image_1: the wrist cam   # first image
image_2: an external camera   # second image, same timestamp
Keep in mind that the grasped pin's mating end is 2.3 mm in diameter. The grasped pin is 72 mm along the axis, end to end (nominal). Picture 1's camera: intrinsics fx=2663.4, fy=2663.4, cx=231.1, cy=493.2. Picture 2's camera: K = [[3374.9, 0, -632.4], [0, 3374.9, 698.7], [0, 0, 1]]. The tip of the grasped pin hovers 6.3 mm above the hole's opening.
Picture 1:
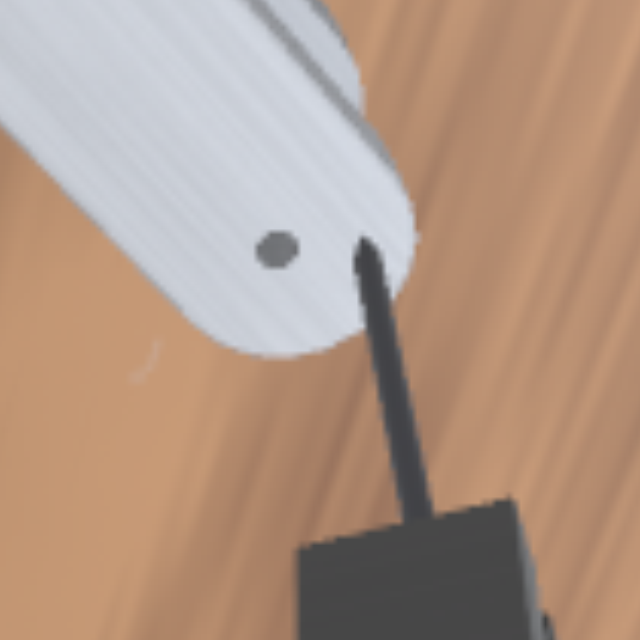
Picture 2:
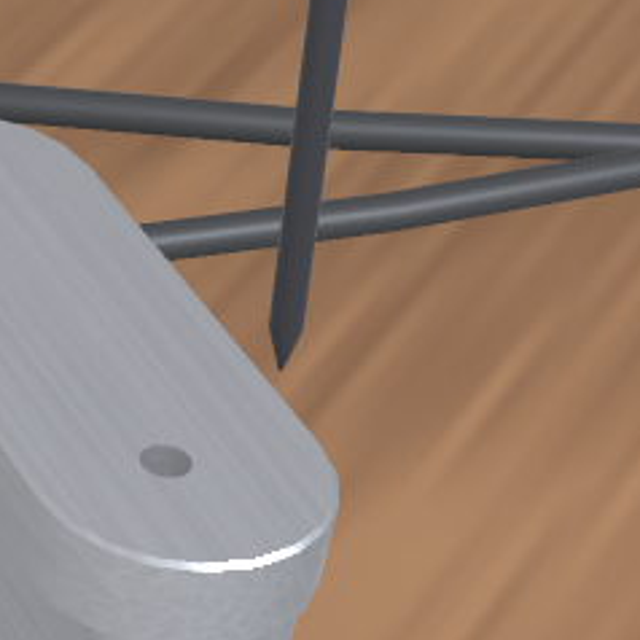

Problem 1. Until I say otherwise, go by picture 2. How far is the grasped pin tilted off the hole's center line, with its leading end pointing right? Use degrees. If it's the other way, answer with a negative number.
+5

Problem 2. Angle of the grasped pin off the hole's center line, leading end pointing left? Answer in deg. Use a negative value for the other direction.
-5

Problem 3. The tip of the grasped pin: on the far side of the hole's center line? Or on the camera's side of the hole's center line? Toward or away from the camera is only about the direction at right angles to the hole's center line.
Far side

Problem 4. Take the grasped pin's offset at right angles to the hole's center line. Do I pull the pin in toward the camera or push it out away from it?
Pull it in toward the camera, 4.1 mm.

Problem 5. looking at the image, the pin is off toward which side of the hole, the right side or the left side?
the right side

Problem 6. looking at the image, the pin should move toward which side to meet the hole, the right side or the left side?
the left side
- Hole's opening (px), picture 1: (277, 249)
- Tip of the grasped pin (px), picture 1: (363, 236)
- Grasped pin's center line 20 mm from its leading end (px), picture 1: (389, 372)
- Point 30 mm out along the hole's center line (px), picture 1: (340, 454)
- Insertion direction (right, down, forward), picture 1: [-0.14, -0.57, 0.81]
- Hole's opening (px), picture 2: (165, 461)
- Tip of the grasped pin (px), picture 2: (280, 369)
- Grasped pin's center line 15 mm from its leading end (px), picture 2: (305, 179)
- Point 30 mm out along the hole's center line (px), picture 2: (246, 82)
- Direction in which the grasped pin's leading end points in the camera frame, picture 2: [0.07, 0.75, 0.65]
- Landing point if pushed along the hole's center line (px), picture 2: (263, 443)
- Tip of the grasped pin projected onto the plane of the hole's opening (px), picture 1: (349, 198)
